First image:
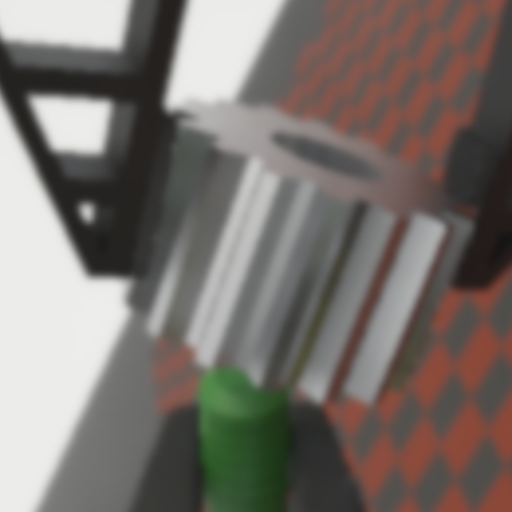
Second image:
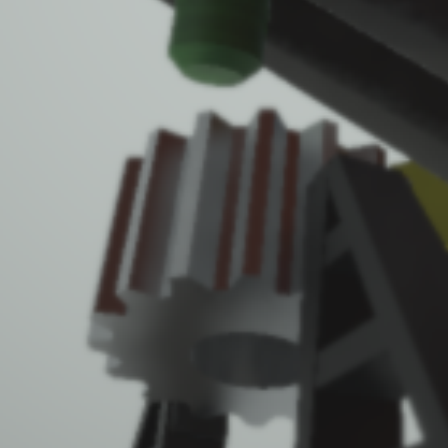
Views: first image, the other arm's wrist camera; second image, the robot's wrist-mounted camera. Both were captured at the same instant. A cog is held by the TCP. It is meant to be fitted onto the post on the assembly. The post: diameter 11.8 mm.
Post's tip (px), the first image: [244, 374]
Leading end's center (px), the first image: [263, 325]
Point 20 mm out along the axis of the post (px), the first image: [240, 245]
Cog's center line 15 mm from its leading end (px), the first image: [308, 206]
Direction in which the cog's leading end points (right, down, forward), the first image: [-0.33, 0.87, 0.36]
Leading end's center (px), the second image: [266, 207]
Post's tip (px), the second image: [212, 76]
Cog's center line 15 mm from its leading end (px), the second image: [257, 313]
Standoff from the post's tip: 14.6 mm
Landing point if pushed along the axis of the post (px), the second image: [278, 93]
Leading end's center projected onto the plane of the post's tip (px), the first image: [265, 419]
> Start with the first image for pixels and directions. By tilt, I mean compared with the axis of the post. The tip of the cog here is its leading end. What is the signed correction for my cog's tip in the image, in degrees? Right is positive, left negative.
20°
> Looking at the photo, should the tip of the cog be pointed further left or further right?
It should be pointed further right.
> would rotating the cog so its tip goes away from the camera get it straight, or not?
yes
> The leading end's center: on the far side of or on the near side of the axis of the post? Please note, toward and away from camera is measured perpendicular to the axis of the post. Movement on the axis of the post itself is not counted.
Near side
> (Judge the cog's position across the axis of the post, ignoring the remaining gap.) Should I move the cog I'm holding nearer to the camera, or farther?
I should move it farther.
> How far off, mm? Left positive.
-2.5 mm
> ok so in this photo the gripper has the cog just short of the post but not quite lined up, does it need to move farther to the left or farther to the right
farther to the left
